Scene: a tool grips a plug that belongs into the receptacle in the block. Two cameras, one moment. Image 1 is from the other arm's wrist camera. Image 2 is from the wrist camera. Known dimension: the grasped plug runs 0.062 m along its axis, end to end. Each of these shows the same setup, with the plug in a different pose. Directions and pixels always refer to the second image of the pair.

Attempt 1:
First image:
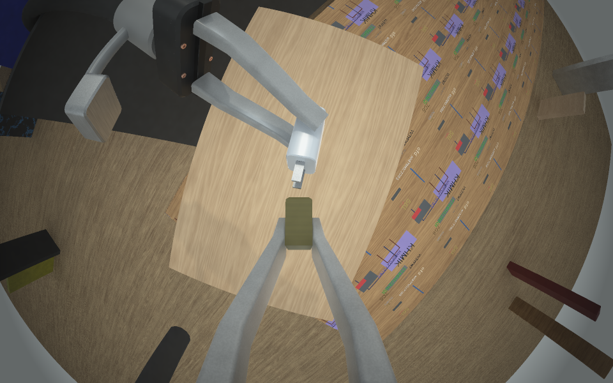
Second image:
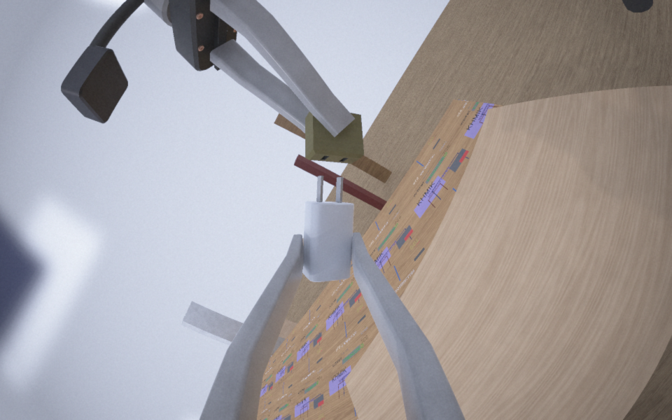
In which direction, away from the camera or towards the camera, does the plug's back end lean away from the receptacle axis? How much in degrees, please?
11 degrees away
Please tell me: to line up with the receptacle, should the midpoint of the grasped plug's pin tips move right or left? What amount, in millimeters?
3 mm right
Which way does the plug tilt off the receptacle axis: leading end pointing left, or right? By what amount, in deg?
4 degrees right
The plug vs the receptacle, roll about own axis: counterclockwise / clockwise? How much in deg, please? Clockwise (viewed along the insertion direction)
1 degree clockwise
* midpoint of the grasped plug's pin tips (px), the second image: (330, 176)
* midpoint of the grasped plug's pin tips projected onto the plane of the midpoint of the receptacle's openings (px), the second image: (329, 157)

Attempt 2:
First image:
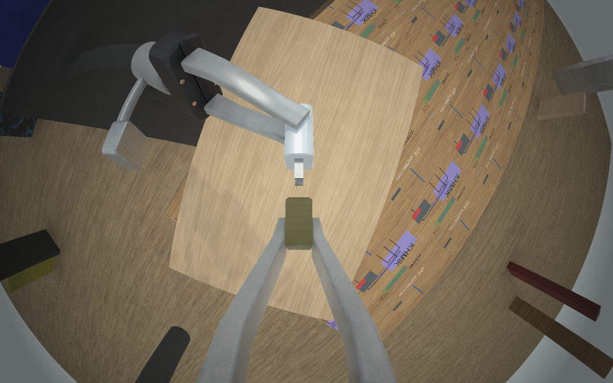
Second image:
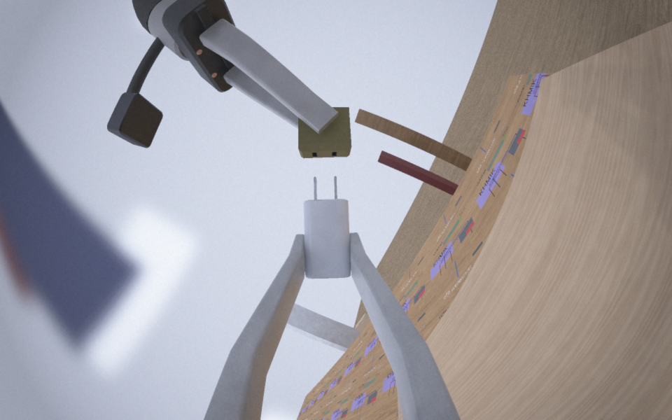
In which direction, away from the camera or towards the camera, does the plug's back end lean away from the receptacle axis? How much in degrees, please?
0 degrees
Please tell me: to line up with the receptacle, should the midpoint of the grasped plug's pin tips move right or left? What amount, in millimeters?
0 mm
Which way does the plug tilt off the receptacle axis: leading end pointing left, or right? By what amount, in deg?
0 degrees
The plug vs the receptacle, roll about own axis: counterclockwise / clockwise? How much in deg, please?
0 degrees
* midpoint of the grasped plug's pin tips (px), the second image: (325, 177)
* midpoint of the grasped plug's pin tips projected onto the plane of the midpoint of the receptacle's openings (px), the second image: (324, 154)

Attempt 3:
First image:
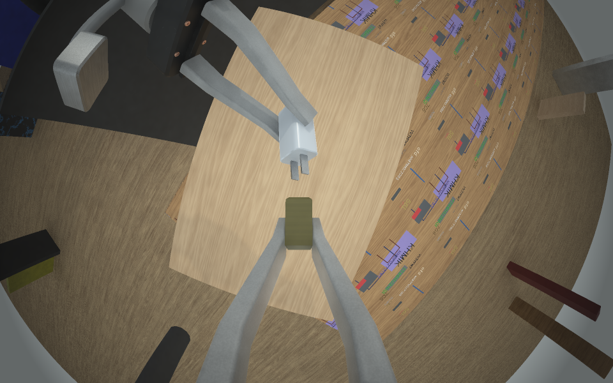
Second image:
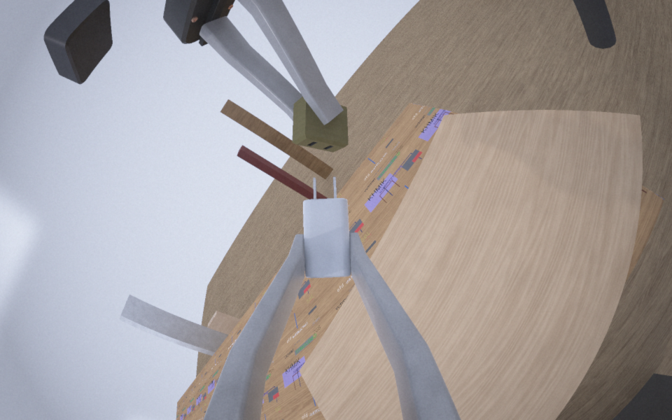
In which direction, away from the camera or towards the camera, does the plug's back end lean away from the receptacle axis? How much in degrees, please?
4 degrees towards
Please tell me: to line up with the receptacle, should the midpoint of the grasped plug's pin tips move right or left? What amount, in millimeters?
3 mm left
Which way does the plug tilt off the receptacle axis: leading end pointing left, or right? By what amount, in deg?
2 degrees left
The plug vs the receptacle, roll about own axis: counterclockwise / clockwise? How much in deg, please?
36 degrees counterclockwise
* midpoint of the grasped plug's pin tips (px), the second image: (324, 178)
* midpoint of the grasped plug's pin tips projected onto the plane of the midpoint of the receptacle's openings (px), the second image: (324, 147)

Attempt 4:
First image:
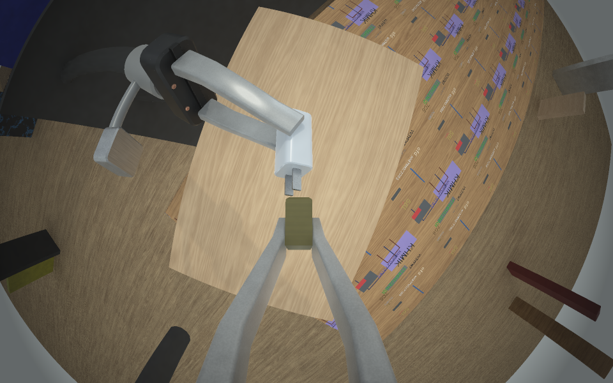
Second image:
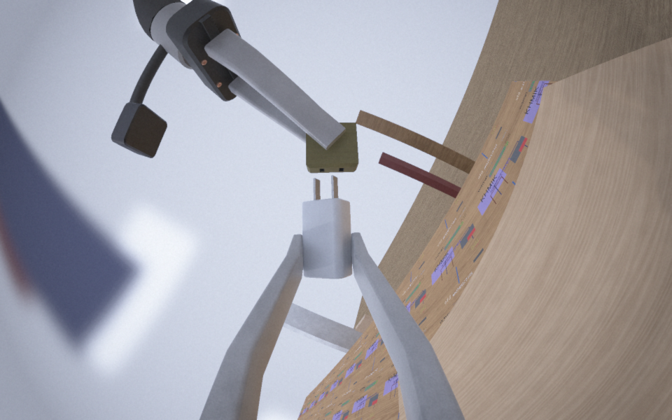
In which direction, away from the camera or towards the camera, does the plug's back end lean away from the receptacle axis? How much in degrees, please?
0 degrees
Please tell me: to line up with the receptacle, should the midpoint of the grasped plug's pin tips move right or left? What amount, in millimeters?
4 mm right
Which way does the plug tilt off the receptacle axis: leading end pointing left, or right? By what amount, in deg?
0 degrees
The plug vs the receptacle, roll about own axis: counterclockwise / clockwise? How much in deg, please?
27 degrees counterclockwise
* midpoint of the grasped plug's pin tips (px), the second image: (325, 177)
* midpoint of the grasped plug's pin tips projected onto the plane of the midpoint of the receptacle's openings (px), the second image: (325, 168)

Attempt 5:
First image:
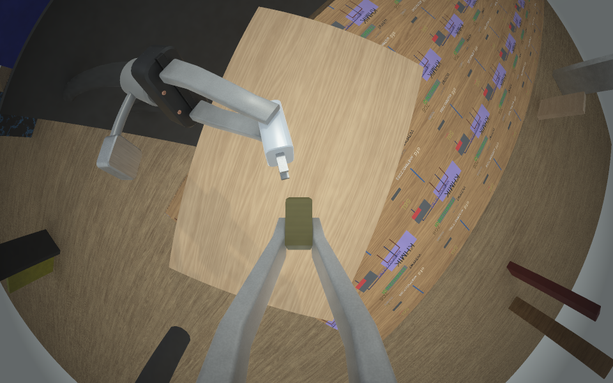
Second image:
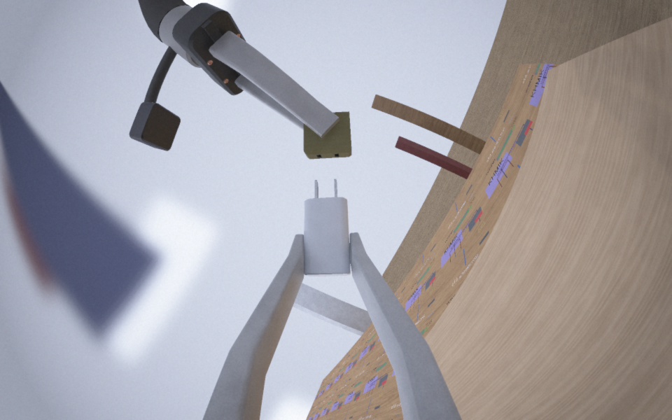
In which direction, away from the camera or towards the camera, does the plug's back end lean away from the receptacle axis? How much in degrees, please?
14 degrees towards
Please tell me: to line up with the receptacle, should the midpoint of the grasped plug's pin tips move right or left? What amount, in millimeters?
2 mm right
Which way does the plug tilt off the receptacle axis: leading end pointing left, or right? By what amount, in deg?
1 degree right
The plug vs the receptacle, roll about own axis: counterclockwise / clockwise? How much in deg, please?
0 degrees
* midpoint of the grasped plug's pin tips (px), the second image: (326, 181)
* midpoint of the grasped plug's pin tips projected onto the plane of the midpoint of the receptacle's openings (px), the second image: (325, 152)

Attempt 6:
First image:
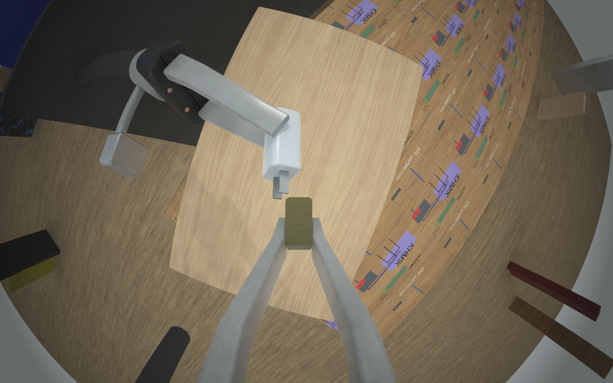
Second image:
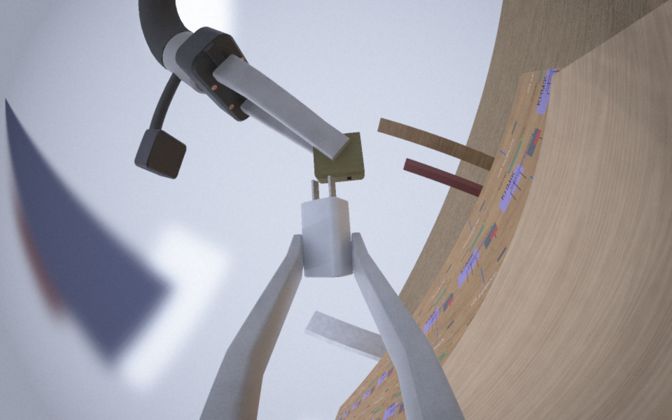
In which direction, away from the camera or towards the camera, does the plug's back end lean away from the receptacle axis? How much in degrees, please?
1 degree towards
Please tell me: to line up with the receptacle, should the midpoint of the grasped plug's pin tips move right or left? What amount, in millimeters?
11 mm right
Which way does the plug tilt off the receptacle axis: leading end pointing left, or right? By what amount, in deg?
1 degree right
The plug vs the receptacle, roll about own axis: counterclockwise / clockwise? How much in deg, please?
24 degrees counterclockwise
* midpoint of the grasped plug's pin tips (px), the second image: (323, 178)
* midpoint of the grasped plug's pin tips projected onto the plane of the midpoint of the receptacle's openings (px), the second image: (322, 175)
